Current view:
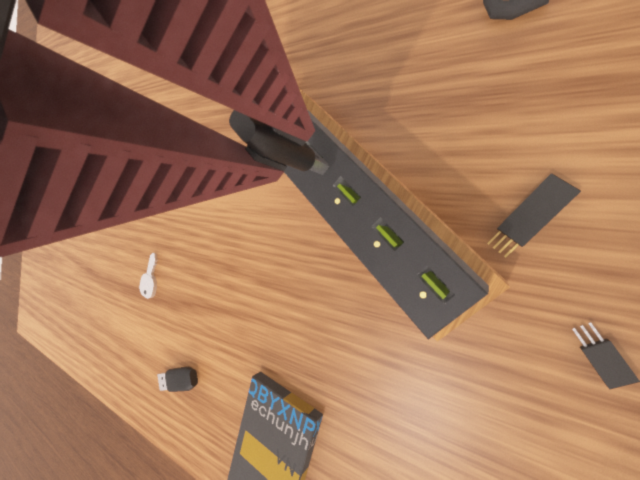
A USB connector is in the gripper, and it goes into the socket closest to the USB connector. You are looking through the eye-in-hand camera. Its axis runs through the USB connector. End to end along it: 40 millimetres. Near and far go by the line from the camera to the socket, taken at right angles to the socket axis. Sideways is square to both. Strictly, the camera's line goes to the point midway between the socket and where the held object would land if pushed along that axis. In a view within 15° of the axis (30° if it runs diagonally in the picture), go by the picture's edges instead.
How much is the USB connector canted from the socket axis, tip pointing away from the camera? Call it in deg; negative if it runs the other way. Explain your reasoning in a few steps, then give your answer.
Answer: Tip at [317, 160]
30 mm back along its center line: [265, 136]
If it were straight, that would be at [265, 135]
The difference has a component of 0.3 px nearer to the camera
At about 2.5 px/mm, that's 0.3 / 2.5 = 0.1 mm
Its back end leans asin(0.1 / 30) = 0° that way
Answer: 0

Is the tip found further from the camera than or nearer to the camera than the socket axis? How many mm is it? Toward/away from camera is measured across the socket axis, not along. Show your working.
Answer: Tip at [317, 160], socket at [311, 153]
Gap along the axis ≈ 3.4 mm
Pushed straight in, it lands at [321, 163]
Its miss has a component of 13.1 px nearer to the camera
Scale that way ≈ 2.06 px/mm
Offset = 13.1 / 2.06 = 6.4 mm
Answer: nearer, 6.4 mm

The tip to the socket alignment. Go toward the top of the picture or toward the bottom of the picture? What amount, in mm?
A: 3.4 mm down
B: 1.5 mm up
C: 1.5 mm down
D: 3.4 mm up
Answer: B
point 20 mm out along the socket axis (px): [280, 138]
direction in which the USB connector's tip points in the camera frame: [0.49, 0.01, 0.87]
